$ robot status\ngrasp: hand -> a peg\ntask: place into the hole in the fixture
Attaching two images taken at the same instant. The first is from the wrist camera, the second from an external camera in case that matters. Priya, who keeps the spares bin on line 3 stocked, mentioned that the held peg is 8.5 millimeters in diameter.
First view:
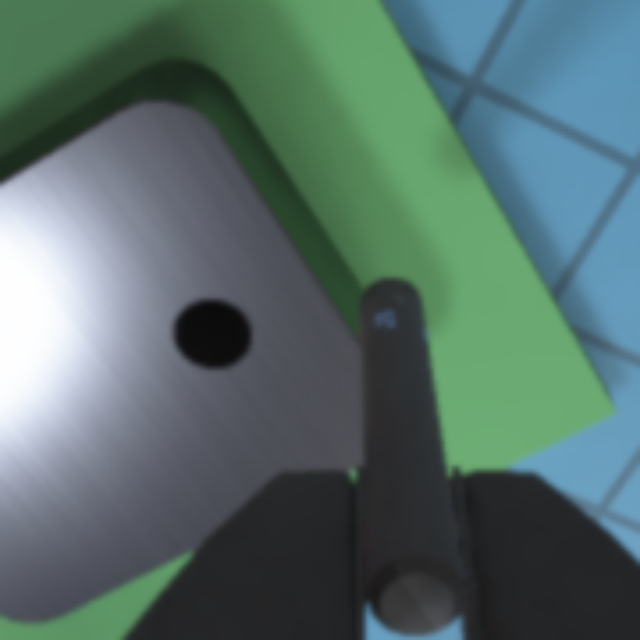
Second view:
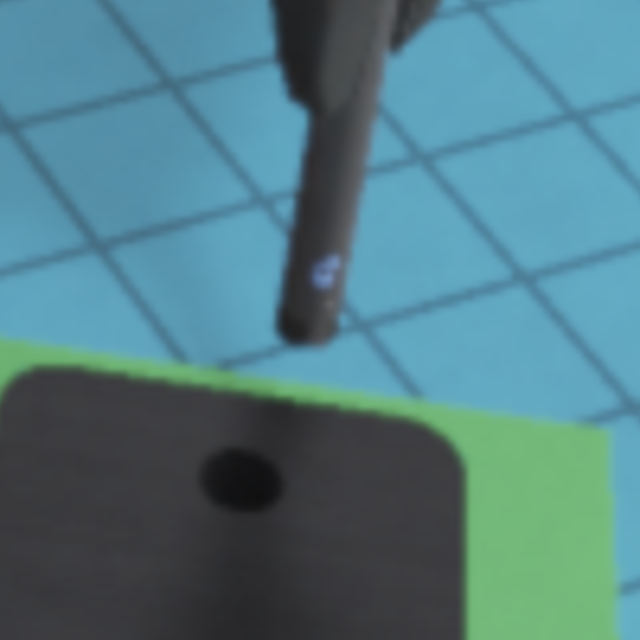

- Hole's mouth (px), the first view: [212, 334]
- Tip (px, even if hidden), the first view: [390, 303]
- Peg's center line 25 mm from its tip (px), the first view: [398, 385]
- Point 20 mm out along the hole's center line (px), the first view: [196, 407]
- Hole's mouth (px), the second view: [240, 480]
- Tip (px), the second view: [304, 334]
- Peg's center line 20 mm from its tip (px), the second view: [324, 221]
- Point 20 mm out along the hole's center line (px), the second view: [265, 371]
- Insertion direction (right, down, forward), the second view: [-0.07, 0.75, 0.66]
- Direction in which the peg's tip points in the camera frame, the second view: [-0.03, 0.77, 0.63]
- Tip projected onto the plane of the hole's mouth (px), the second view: [298, 356]
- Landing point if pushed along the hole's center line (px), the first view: [390, 290]

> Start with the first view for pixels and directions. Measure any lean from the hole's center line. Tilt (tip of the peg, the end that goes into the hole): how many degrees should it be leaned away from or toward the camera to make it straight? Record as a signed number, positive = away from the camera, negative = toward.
-3°

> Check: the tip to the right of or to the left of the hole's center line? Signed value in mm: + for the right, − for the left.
23.8

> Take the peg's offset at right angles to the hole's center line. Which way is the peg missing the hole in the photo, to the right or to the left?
It's missing it to the right.

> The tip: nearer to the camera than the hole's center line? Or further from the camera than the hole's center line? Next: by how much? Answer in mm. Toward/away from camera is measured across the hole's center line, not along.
9.1 mm nearer

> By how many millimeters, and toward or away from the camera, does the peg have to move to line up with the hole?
9.1 mm away from the camera.
